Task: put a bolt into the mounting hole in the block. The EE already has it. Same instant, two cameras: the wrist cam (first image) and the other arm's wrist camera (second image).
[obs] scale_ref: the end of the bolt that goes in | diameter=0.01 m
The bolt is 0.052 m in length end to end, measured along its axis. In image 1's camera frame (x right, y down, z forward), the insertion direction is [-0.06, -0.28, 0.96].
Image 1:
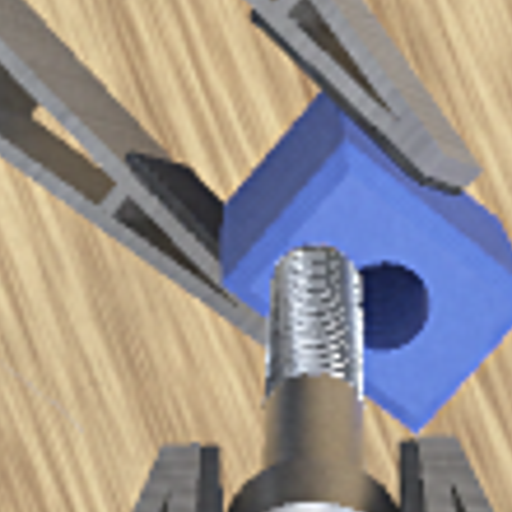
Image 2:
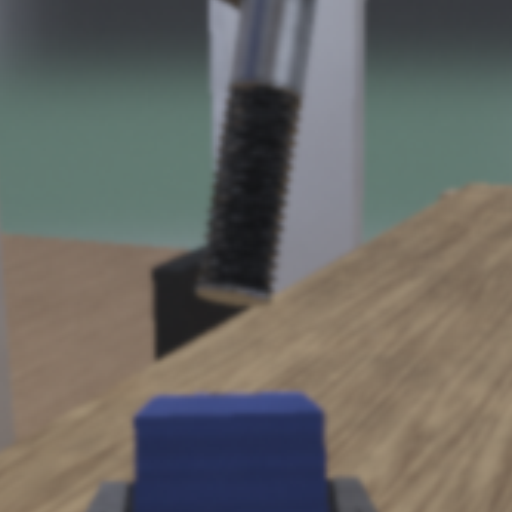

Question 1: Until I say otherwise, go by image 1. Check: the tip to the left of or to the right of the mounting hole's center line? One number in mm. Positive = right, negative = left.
-7.0
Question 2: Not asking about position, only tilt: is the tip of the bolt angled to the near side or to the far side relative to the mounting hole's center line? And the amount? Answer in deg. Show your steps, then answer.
Tip at (315, 281)
30 mm back along its center line: (314, 435)
If it were straight, that would be at (330, 383)
The difference has a component of 49.9 px to the far side
At about 9.94 px/mm, that's 49.9 / 9.94 = 5.0 mm
Its rear end leans asin(5.0 / 30) = 10° that way, so its tip points to the near side
Answer: 10 deg to the near side
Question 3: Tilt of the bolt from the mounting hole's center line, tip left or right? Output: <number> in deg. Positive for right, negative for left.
5
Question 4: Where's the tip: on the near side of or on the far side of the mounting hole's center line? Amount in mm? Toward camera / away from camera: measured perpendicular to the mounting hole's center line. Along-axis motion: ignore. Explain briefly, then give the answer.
Image 1: tip at (315, 281), mounting hole at (383, 306)
Image 2: tip at (234, 298), mounting hole at (233, 393)
Let g be the gap along the axis, d the offset away from image 1's camera, and s the offset to the right in image 1
s ≈ -7.0 mm
In image 1 it looks -4.5 mm out along the axis: 0.34 g + 0.94 d + 0.05 s = -4.5
In image 2 it looks 11.6 mm out along the axis: 1.0 g = 11.6
Solving: g = 11.6 mm, d = -8.6 mm
Answer: 8.6 mm to the near side
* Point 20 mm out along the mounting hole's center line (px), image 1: (399, 368)
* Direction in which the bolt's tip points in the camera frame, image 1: [-0.01, -0.45, 0.89]
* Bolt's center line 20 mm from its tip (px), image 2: (257, 144)
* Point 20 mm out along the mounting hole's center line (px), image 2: (230, 243)
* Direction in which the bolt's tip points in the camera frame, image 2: [-0.14, 0.98, -0.16]
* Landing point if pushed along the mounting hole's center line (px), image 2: (236, 394)
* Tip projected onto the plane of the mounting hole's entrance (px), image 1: (310, 249)
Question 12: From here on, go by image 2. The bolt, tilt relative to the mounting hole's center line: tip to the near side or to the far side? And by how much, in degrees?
5 deg to the near side
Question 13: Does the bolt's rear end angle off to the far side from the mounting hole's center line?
Yes
